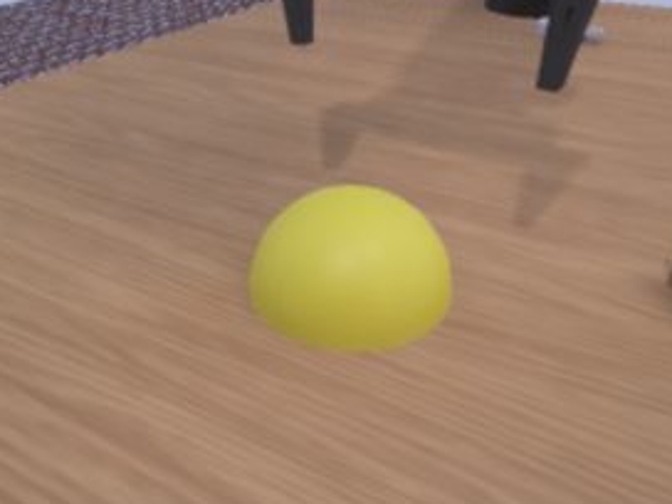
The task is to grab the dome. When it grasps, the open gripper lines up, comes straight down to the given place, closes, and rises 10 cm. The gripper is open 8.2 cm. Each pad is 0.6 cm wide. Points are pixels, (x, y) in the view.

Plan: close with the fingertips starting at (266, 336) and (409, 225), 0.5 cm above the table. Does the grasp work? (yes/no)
yes
